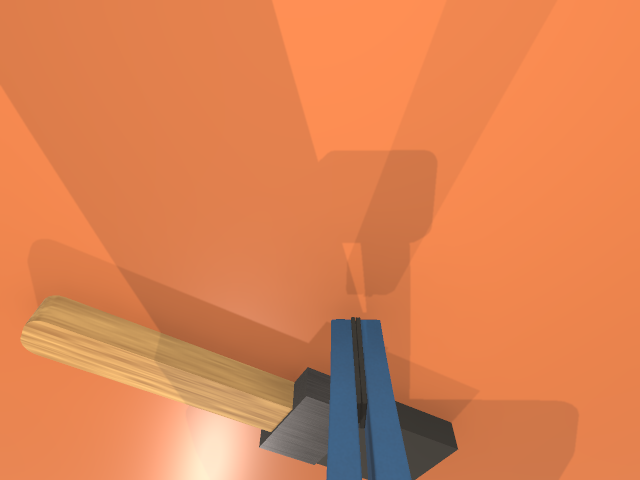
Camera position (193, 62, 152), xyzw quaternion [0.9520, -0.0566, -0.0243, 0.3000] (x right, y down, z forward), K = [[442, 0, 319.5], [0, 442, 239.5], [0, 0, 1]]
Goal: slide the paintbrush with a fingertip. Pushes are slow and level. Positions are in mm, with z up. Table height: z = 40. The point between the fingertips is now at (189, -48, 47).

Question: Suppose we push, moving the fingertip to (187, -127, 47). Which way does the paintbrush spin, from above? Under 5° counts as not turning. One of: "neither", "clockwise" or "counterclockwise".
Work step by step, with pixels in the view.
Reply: The push goes from (354, 329) to (364, 455).
In the view, it goes mostly down.
The center of mass is at (285, 408).
The push's line passes right of the center of mass.
Pushing down, right of the center of mass, turns it clockwise.
Answer: clockwise

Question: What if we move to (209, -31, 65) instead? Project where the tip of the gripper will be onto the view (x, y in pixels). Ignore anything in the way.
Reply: (424, 328)

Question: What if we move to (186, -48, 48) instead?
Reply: (345, 332)
